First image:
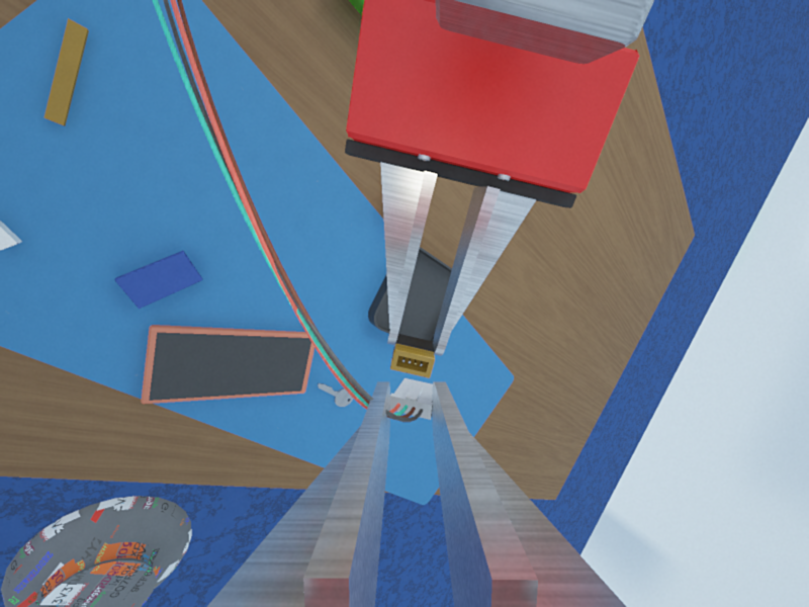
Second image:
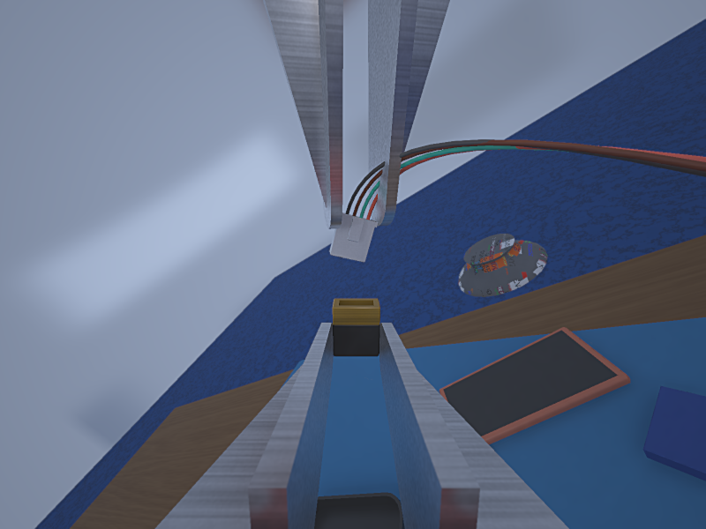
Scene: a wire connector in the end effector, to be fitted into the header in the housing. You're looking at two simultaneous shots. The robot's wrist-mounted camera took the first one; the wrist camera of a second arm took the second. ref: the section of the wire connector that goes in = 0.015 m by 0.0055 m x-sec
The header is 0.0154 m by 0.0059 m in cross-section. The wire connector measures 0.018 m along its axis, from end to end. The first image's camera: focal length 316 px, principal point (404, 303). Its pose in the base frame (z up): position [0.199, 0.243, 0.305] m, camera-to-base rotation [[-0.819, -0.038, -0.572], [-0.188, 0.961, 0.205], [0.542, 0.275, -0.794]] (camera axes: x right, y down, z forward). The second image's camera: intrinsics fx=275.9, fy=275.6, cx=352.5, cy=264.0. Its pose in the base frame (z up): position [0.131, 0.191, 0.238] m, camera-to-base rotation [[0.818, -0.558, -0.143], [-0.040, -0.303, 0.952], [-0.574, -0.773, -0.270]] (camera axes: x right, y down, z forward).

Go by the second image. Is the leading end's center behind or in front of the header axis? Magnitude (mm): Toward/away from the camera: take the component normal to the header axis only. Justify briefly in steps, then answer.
The second image: leading end at (346, 257), header at (356, 302)
The first image: leading end at (420, 387), header at (412, 364)
Let g be the gap along the axis, d the offset away from the second image's camera, and s the offset to the right in the second image
s ≈ -4.1 mm
In the second image it looks 19.2 mm out along the axis: 0.92 g + 0.39 d + 0.01 s = 19.2
In the first image it looks 9.7 mm out along the axis: 0.43 g + 0.89 d - 0.18 s = 9.7
Solving: g = 20.9 mm, d = 0.0 mm
Answer: 0.0 mm

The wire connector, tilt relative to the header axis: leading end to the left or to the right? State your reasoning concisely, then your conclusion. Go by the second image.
Leading end at (346, 257)
10 mm back along its center line: (352, 234)
If it were straight, that would be at (346, 233)
The difference has a component of 6.1 px to the right
At about 2.39 px/mm, that's 6.1 / 2.39 = 2.6 mm
Its rear end leans asin(2.6 / 10) = 15° that way, so its leading end points to the left
Answer: Left

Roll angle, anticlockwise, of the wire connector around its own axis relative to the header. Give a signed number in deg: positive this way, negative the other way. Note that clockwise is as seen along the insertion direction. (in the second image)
+8

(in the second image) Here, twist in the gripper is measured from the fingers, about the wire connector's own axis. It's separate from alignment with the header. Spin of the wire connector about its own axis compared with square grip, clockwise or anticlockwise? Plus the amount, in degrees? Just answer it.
5° clockwise

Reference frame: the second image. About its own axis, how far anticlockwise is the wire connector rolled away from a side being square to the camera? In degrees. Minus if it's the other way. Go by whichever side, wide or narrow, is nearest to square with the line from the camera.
+10
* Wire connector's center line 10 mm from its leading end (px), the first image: (415, 398)
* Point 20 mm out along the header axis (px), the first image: (411, 384)
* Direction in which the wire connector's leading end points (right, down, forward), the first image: [0.28, -0.19, 0.94]
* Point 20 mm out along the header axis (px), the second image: (356, 259)
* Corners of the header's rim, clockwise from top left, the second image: (339, 300), (373, 300), (374, 305), (338, 305)
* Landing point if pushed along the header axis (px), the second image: (347, 302)
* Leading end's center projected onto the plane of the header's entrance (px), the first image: (420, 366)

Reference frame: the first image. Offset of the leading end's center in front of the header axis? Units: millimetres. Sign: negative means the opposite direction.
-0.9

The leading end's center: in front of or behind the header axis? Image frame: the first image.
Behind
